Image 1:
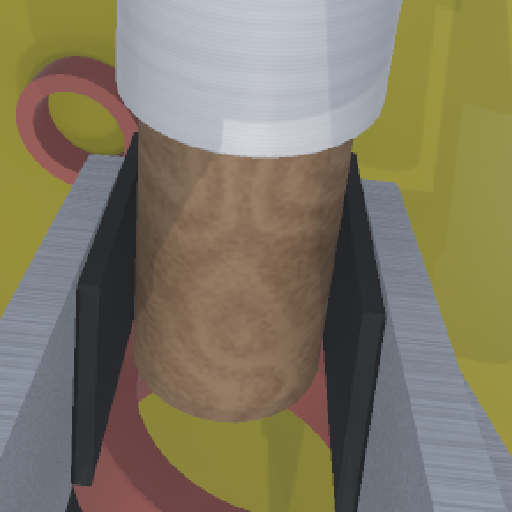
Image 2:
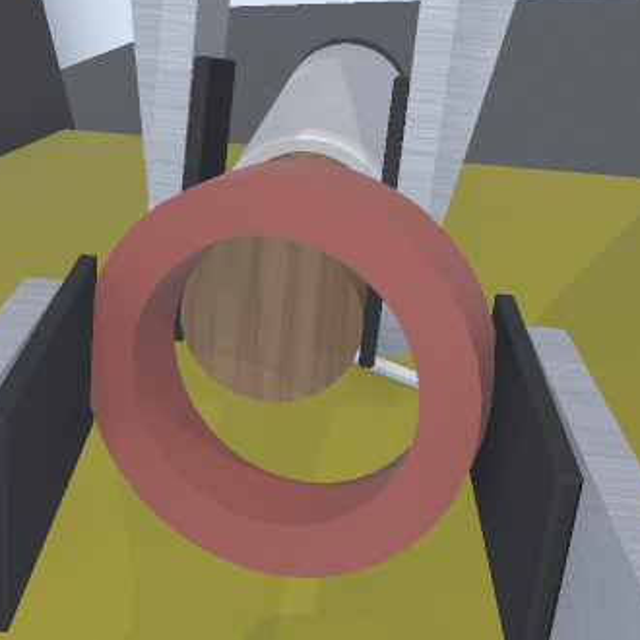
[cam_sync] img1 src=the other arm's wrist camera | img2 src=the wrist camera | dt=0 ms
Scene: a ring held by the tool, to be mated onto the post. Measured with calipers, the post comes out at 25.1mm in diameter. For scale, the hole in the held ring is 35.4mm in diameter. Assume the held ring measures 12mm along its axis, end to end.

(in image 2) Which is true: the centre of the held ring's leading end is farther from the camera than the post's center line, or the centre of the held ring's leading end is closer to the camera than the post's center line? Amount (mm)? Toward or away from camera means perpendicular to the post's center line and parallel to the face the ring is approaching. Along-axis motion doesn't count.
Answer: Closer, 2 mm
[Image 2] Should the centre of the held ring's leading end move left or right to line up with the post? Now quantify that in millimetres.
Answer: Left, 5 mm
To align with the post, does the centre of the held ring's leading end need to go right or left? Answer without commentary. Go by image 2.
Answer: Left
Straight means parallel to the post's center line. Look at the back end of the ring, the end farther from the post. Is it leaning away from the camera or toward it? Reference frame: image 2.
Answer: Toward it
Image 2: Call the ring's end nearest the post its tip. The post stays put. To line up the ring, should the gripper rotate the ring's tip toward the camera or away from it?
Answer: Rotate the tip 2.8° toward the camera.
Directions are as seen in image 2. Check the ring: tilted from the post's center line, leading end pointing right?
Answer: Yes
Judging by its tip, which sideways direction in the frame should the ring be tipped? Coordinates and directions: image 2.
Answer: Left
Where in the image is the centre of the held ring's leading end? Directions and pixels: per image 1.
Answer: [259, 410]
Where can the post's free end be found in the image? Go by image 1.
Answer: [225, 348]
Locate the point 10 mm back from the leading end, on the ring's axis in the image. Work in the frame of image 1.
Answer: [238, 460]
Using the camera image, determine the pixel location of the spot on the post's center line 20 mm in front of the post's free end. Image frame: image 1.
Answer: [217, 447]
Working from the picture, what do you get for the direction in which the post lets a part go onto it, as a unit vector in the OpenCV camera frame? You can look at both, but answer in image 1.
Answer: [0.05, -0.86, -0.51]
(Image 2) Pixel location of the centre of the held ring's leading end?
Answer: [301, 351]
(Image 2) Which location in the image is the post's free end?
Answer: [270, 320]
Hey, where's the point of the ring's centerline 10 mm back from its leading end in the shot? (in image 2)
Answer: [275, 377]
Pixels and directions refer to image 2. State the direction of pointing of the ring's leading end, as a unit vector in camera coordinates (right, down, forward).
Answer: [0.37, -0.22, 0.90]
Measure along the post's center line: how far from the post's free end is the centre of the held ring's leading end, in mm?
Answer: 10 mm
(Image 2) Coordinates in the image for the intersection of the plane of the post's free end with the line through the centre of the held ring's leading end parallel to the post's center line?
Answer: [310, 319]
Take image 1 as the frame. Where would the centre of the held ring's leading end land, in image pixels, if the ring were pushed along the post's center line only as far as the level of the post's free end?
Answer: [265, 357]
